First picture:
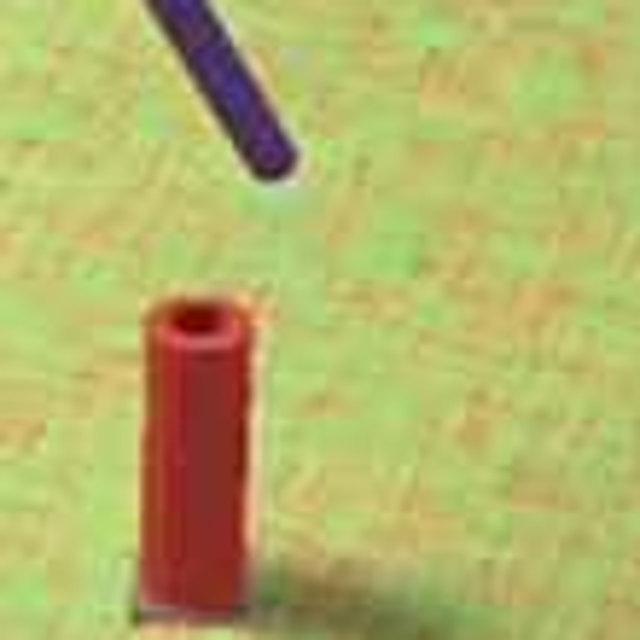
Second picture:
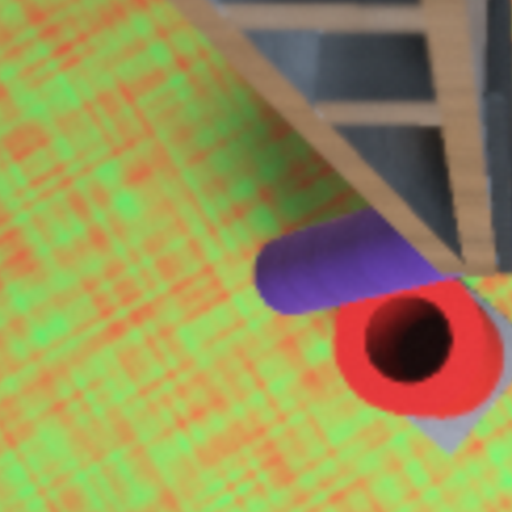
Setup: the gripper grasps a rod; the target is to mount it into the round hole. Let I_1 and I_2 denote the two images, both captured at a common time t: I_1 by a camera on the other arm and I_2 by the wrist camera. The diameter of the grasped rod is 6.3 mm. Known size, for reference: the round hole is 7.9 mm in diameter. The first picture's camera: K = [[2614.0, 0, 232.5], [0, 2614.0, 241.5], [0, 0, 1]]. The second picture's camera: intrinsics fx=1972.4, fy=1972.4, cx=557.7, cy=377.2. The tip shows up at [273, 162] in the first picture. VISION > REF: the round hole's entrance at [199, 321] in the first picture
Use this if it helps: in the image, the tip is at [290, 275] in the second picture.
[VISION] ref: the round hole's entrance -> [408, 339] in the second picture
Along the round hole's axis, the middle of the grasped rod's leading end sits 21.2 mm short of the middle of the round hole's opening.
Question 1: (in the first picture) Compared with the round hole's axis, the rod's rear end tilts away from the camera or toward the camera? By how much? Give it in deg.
toward, 24 deg
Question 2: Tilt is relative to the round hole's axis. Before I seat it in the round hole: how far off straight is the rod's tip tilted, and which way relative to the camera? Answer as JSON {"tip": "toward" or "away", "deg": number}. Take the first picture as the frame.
{"tip": "away", "deg": 24}
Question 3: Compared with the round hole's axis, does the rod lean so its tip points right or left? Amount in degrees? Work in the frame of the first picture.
right, 23 deg
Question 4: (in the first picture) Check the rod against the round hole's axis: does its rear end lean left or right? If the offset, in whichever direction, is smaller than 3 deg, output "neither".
left
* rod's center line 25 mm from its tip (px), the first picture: [192, 28]
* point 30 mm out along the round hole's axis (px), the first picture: [205, 97]
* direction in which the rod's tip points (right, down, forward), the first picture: [0.37, 0.57, 0.73]
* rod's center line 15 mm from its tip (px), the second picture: [375, 251]
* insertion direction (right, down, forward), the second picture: [0.02, 0.03, 1.00]
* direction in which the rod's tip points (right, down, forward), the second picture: [-0.52, 0.07, 0.85]
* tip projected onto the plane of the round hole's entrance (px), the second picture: [327, 294]
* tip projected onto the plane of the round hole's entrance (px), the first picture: [266, 317]
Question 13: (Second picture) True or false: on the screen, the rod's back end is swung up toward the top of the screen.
True
